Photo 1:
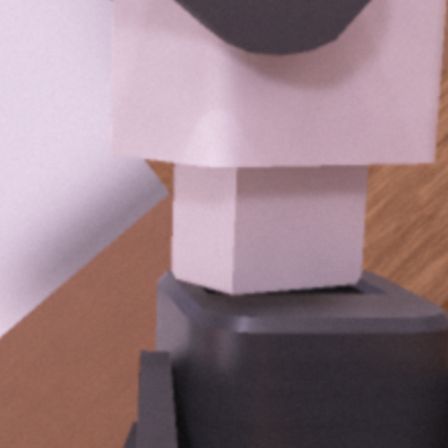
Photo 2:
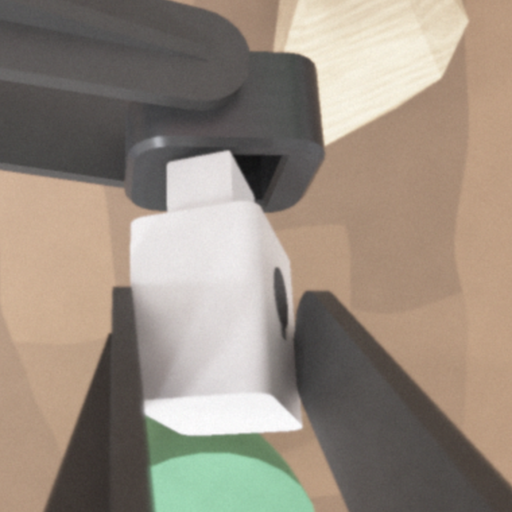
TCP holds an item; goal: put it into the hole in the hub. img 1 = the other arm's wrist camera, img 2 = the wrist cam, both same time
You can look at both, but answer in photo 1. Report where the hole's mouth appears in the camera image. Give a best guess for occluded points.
(284, 283)

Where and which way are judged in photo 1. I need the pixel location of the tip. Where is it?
(265, 281)

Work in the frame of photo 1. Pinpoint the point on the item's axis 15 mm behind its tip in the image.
(271, 153)

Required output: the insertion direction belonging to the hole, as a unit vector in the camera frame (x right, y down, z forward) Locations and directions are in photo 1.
[-0.02, 0.98, 0.20]

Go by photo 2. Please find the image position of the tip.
(211, 177)

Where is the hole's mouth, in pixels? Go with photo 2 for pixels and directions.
(239, 181)

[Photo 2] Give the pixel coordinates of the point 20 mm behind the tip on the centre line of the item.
(215, 271)

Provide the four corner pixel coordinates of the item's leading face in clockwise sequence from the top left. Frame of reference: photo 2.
(169, 162), (229, 150), (251, 192), (196, 201)

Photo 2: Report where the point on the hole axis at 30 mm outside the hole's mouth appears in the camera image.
(246, 322)

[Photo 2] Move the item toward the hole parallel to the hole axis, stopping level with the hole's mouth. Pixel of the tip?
(211, 171)

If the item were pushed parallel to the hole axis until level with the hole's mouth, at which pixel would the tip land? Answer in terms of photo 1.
(265, 291)

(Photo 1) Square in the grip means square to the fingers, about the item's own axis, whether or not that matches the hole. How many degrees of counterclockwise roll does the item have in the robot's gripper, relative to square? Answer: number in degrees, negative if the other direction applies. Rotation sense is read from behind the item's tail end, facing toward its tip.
23.8

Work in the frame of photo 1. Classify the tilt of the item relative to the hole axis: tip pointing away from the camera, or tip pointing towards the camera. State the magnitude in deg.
0.0°

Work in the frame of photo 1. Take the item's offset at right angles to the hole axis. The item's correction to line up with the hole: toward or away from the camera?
Away

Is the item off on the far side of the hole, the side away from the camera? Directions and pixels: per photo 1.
No

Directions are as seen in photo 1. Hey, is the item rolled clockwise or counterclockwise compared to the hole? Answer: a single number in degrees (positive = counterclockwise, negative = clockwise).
23.8

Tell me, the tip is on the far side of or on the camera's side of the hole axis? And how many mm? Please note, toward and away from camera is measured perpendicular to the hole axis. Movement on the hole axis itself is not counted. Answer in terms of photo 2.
4.9 mm to the camera's side

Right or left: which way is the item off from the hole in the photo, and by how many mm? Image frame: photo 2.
Left, 5.4 mm
